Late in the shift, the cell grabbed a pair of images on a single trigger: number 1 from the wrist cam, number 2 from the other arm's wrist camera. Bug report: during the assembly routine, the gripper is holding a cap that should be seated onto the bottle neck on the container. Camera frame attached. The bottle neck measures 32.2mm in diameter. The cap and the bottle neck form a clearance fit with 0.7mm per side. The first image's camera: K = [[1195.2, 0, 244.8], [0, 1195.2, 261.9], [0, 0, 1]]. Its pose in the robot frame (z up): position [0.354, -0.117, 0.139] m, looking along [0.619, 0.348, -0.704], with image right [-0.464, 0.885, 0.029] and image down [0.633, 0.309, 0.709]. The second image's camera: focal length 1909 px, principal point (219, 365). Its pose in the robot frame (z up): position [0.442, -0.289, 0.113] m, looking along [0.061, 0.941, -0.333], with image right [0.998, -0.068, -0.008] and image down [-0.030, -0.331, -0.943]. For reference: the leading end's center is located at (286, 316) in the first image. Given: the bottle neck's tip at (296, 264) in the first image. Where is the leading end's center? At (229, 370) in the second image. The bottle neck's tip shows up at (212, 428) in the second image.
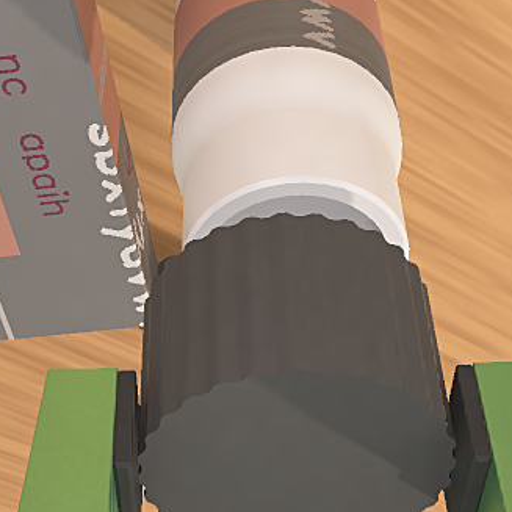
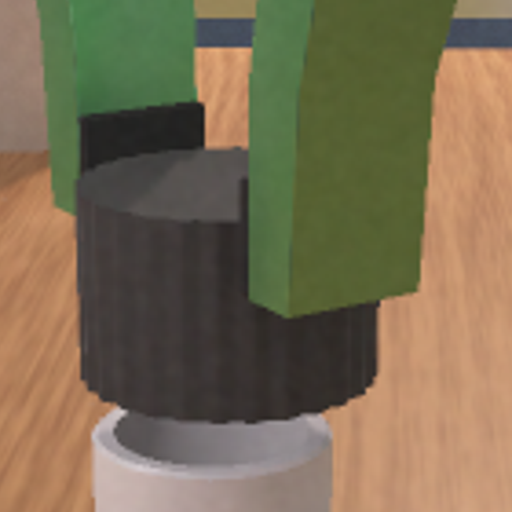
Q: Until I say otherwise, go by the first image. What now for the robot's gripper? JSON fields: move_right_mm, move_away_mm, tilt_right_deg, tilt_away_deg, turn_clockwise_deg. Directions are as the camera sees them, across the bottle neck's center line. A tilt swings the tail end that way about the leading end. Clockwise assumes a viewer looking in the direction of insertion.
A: {"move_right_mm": 1.9, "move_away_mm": -1.5, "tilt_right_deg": 0, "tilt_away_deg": 0, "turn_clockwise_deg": 0}
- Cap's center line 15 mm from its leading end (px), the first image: (292, 403)
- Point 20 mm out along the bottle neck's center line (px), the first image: (305, 374)
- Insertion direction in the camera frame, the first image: [-0.03, -0.71, 0.70]
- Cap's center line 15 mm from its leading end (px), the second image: (228, 261)
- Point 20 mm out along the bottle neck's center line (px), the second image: (210, 285)
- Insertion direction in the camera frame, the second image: [0.01, 0.94, 0.33]
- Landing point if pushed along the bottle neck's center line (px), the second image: (229, 430)
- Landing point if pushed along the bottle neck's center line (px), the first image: (283, 272)
